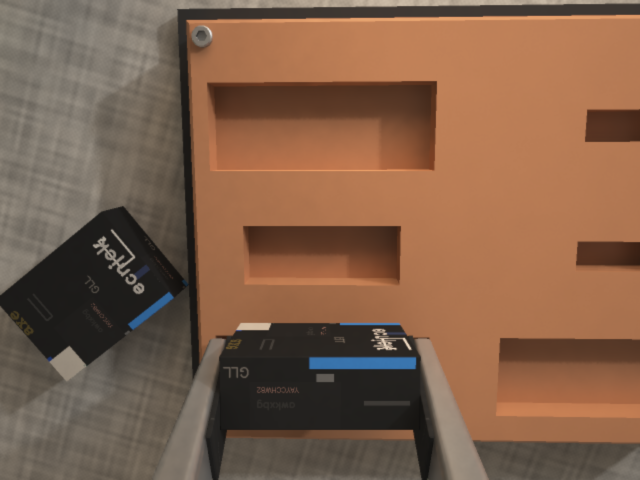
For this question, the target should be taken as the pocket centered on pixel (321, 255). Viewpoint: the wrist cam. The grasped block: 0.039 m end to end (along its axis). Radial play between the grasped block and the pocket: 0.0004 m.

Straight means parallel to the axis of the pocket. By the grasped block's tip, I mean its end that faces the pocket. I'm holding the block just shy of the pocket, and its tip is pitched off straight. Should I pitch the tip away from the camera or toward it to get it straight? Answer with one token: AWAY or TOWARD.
TOWARD
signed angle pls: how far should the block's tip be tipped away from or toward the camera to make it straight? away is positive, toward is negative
-5°
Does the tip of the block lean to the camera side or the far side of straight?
It leans to the far side, by 5°.
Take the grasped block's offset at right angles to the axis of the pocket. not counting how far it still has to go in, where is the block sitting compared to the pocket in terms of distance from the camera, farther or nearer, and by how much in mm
farther, 30 mm
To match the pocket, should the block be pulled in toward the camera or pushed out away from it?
Pulled in
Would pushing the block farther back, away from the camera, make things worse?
Yes
